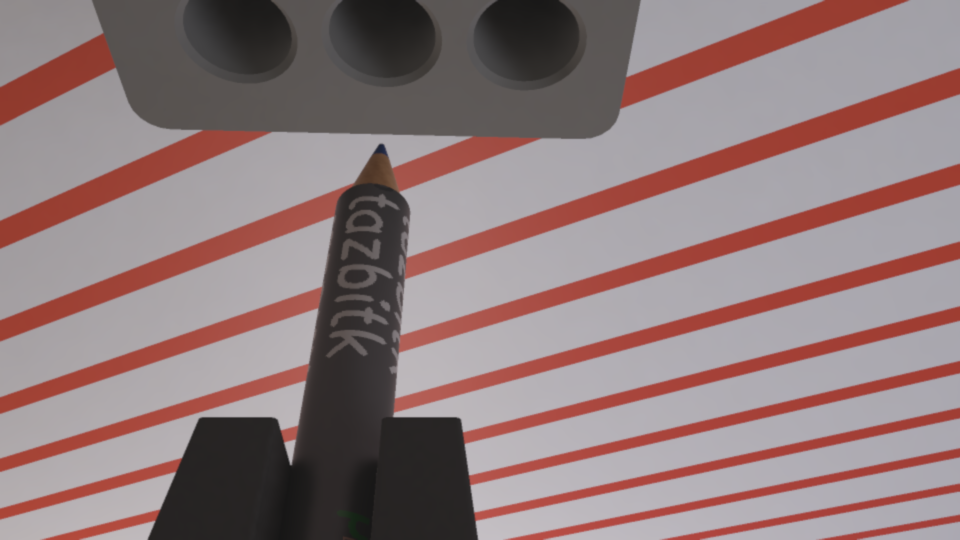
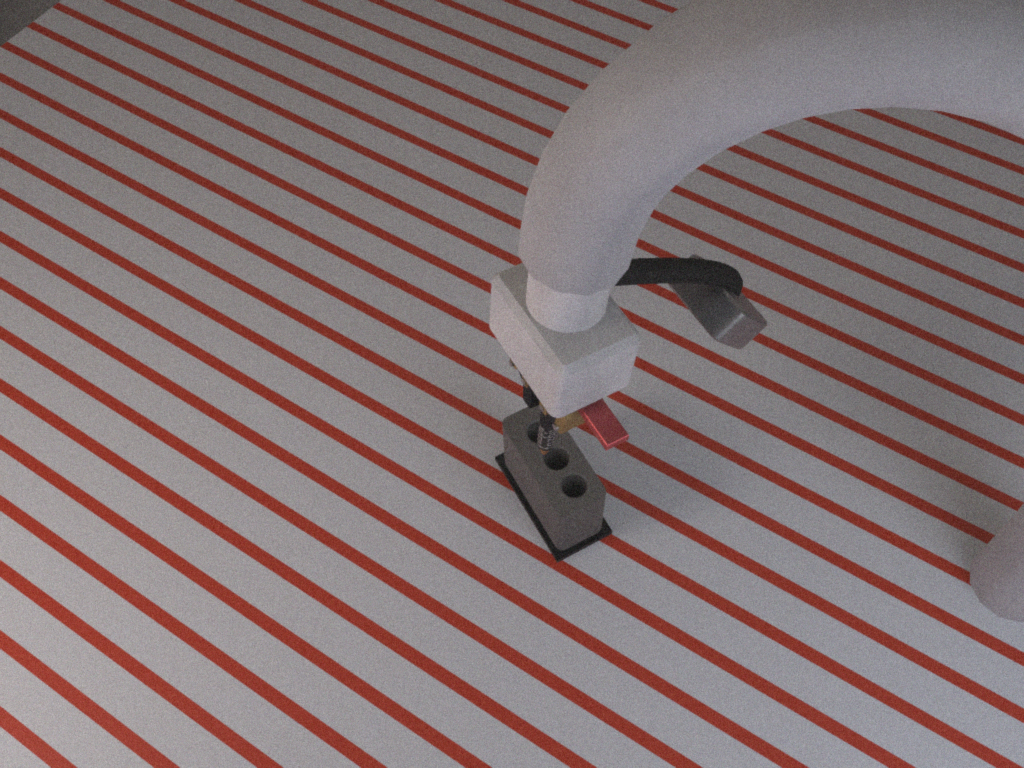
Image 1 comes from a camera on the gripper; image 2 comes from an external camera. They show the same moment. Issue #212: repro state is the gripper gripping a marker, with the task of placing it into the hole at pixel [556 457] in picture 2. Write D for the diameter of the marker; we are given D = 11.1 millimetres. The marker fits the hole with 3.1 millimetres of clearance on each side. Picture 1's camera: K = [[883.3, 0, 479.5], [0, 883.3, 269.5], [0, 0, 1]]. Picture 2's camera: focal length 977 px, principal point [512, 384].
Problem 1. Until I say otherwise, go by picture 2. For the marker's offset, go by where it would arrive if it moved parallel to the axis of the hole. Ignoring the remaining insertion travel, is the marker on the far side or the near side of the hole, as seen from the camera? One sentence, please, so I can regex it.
It is on the near side.
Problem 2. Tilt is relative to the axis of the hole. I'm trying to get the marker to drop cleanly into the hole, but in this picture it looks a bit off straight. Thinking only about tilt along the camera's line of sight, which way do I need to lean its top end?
Toward the camera
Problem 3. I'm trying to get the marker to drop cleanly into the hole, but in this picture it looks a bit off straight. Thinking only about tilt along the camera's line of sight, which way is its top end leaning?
Away from the camera
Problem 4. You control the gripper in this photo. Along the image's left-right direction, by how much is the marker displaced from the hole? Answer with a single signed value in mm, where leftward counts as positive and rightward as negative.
+8.9 mm
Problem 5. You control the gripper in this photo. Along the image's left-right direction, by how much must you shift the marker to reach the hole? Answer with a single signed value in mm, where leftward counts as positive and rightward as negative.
-8.9 mm
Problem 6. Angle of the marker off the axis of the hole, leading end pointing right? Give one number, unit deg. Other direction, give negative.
-4
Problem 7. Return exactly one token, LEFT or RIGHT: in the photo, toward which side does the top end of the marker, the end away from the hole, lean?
RIGHT
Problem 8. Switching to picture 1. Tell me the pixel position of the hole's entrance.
[382, 39]
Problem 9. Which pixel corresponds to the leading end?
[381, 146]
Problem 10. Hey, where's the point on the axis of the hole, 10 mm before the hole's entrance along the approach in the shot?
[377, 77]
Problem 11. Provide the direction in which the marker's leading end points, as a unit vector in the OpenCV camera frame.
[0.00, -0.71, 0.70]
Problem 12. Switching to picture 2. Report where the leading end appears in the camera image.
[543, 455]
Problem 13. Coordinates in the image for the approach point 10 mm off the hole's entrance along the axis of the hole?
[556, 451]
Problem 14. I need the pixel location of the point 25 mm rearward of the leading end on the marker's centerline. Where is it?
[546, 436]
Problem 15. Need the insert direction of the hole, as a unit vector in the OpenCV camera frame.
[0.03, 0.52, 0.85]
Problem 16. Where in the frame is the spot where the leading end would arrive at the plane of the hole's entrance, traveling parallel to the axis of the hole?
[543, 465]
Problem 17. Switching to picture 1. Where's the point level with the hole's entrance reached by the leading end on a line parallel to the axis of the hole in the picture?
[387, 90]
